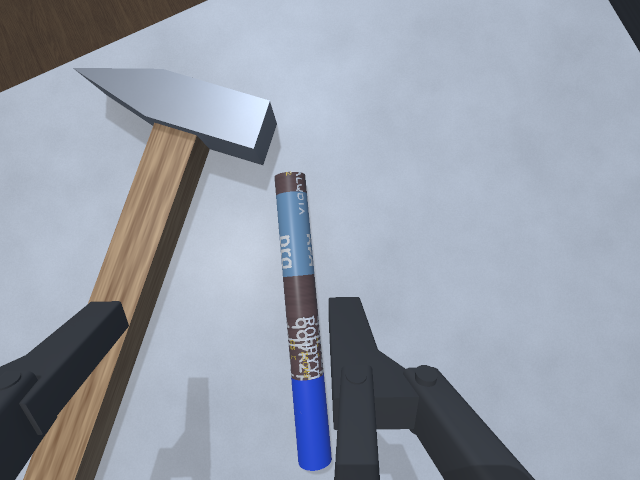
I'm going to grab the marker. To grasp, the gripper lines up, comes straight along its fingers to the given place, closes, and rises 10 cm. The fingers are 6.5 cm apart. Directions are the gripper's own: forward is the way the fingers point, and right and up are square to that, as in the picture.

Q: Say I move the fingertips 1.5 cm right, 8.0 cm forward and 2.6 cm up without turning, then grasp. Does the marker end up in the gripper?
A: Yes

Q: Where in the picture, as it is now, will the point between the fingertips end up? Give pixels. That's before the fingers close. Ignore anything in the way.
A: [289, 172]

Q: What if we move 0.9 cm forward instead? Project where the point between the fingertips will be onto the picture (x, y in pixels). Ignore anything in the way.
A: [233, 296]
